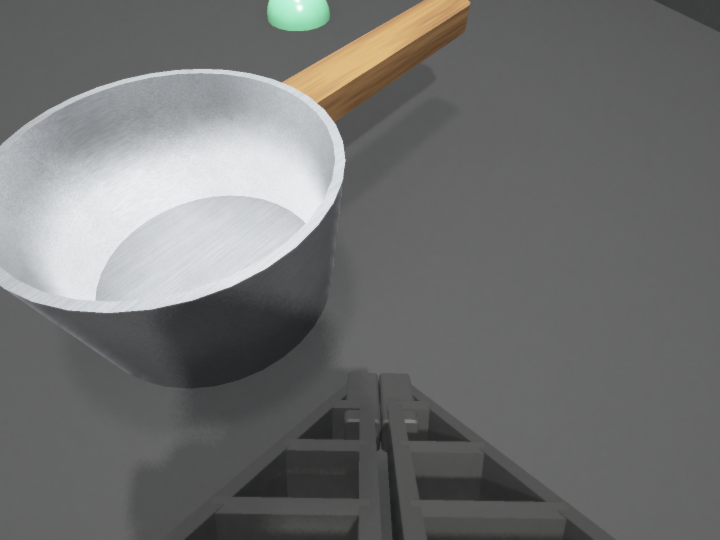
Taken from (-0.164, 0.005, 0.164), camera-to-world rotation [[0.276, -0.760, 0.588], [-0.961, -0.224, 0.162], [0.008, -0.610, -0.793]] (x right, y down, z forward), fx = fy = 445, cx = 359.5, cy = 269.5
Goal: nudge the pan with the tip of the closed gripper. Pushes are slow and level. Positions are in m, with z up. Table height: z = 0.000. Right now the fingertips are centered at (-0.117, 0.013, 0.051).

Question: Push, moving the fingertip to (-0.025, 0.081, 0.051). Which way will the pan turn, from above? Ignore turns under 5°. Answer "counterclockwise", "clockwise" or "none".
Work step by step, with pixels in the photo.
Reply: The push goes from (378, 386) to (274, 139).
In the photo, it goes mostly up.
The center of mass is at (216, 225). Projected to the push's height, it's at (200, 182).
The push's line passes right of the center of mass.
Pushing up, right of the center of mass, turns it counterclockwise.
Answer: counterclockwise

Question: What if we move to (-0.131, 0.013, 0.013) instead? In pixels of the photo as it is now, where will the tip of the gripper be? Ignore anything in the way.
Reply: (361, 475)

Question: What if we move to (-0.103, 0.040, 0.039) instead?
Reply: (303, 335)
